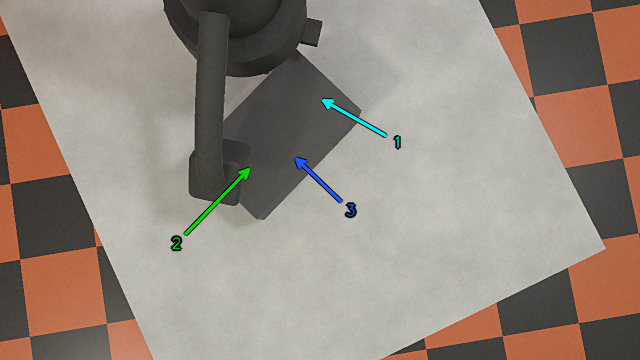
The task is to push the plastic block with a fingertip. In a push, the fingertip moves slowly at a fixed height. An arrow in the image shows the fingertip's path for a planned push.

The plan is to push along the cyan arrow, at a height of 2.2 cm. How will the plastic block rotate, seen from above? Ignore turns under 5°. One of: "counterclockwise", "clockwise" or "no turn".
counterclockwise
